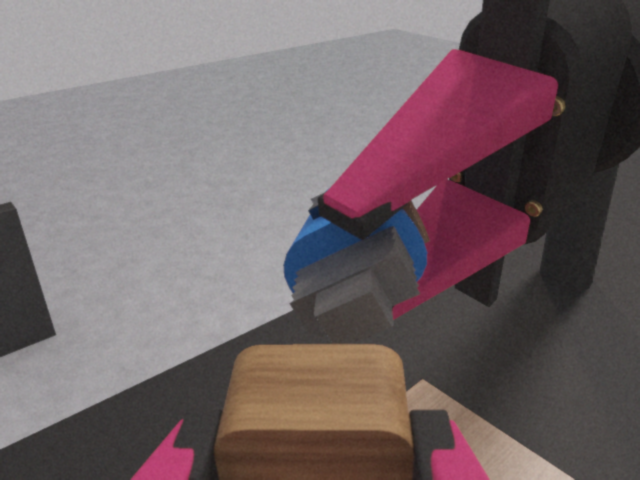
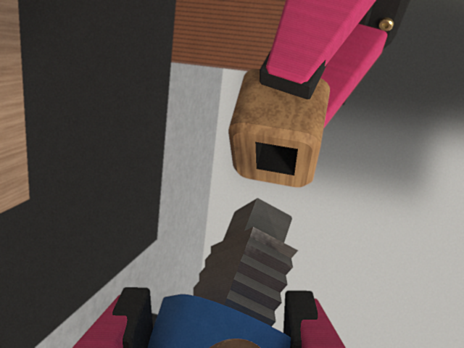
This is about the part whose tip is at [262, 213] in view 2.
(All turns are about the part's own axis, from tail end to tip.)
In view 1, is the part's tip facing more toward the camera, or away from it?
Toward
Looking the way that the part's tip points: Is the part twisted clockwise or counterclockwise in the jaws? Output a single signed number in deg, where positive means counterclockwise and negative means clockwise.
-24.6
